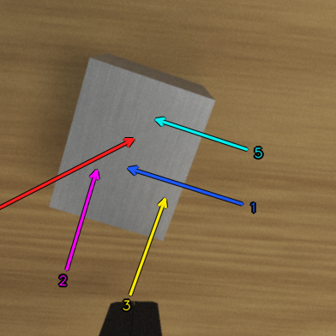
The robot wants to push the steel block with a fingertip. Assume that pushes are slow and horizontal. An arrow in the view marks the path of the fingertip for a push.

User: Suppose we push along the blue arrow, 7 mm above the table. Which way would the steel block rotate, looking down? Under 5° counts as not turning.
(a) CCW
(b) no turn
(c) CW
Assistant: c
